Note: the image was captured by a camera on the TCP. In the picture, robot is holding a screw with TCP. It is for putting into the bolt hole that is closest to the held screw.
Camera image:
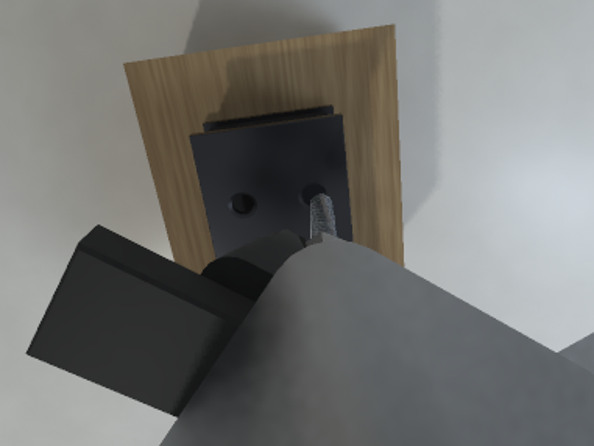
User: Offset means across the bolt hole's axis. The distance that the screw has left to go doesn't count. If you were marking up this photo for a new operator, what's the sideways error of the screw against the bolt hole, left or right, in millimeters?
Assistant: Right, 2.3 mm
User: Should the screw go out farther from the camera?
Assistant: Yes
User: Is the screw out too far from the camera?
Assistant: No
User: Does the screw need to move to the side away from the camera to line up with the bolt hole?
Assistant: Yes
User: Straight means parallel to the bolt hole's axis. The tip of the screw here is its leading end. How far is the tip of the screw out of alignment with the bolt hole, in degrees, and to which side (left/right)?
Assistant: 4 degrees, right
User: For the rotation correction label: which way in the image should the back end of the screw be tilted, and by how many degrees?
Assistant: Right, 4°
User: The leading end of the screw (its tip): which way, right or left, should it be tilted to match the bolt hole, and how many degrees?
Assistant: Left, 4°
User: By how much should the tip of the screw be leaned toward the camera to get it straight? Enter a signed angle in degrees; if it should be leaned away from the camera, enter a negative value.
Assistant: 2°
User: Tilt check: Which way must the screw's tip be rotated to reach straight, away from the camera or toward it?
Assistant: The tip must be rotated 2° toward the camera.
